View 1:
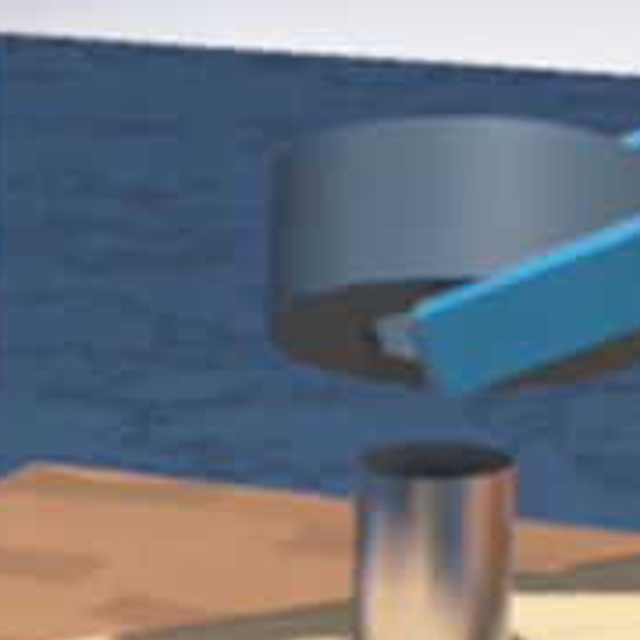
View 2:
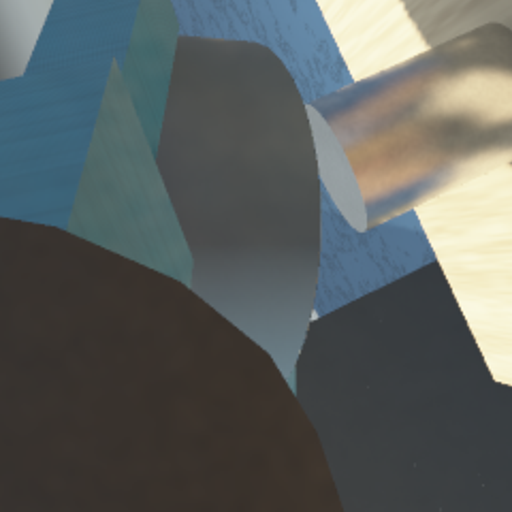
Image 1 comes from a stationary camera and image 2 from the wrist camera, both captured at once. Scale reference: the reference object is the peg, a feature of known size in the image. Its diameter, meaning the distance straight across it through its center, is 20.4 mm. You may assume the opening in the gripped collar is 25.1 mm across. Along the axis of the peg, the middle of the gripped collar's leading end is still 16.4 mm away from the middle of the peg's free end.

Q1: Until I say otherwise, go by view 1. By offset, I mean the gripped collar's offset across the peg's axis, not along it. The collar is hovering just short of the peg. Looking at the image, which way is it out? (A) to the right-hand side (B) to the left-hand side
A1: A
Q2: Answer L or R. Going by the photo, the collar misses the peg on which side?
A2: R
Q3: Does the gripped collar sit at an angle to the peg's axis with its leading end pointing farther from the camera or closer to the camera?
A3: closer
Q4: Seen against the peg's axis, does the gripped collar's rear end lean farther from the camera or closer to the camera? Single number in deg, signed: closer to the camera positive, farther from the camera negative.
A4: -29
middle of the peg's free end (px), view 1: (433, 459)
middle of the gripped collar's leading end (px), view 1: (461, 336)
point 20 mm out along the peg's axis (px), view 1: (435, 309)
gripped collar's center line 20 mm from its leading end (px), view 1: (466, 189)
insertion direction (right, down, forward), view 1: [0.04, 0.97, 0.24]
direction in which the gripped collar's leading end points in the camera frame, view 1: [-0.08, 0.97, -0.25]
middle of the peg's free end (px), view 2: (333, 168)
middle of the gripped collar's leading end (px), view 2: (238, 223)
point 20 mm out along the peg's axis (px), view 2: (208, 226)
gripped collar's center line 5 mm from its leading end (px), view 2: (204, 223)
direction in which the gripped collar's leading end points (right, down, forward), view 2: [0.90, 0.05, 0.42]
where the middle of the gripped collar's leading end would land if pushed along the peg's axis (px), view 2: (341, 175)
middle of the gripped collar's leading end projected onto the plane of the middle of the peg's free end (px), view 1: (460, 459)
